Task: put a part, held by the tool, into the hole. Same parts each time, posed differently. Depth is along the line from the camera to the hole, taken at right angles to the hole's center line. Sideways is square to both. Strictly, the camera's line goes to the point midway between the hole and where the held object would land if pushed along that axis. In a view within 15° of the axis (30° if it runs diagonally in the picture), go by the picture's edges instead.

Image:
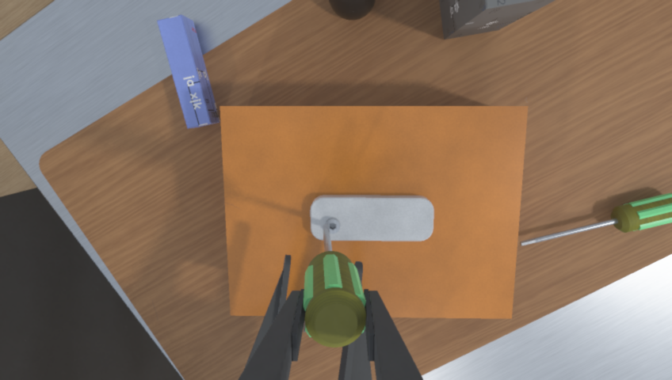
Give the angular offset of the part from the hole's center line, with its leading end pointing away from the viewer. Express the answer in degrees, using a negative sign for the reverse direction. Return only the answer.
2
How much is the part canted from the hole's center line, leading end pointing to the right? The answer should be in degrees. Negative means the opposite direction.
-5
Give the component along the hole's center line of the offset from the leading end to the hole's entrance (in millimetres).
0.3 mm

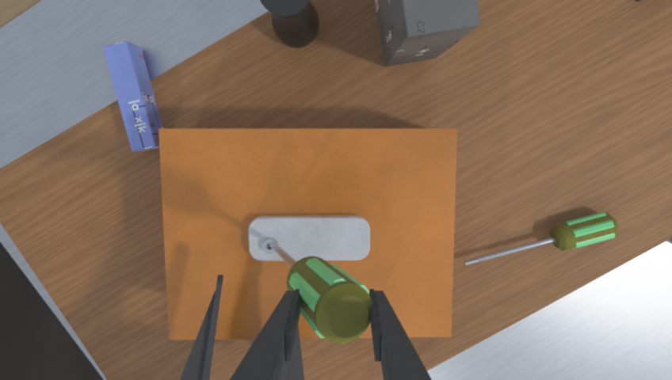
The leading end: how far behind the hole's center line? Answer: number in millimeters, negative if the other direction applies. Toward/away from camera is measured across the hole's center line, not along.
-4.2
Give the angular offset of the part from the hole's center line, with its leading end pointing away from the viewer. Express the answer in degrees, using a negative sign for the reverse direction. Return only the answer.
12
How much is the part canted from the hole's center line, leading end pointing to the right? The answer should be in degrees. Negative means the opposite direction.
-16
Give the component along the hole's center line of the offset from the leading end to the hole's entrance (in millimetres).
7.0 mm

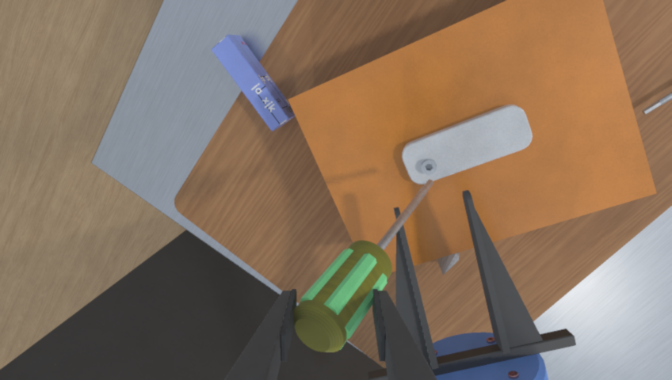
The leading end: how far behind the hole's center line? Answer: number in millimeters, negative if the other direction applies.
0.9
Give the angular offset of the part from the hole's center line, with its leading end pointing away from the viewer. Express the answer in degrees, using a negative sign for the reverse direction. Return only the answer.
-9
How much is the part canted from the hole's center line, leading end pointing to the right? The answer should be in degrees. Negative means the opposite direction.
20
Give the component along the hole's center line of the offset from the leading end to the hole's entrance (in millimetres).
24.6 mm
